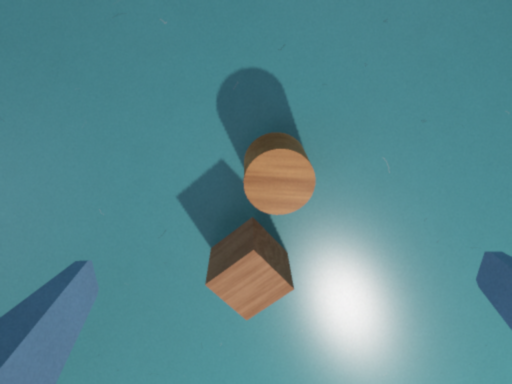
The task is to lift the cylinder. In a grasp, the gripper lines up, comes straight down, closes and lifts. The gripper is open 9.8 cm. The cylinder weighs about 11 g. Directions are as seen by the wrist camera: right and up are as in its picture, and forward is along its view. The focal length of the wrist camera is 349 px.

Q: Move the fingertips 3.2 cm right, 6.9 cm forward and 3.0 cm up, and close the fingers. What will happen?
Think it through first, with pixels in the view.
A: Open fingertips: [237, 172] and [453, 168]
Their height above the table: 1.7 cm
Way in: clear.
The fingers overlap it by 0.8 cm from their tips.
Width at the pads: 3.0 cm
Once gripped, the pads press on it head-on.
Weight: about 11 g
Center of mass: [277, 172], 0.2 cm horizontally from the middle of where it's gripped
The pads can hold that.
Answer: It's held firmly, and lifts cleanly.
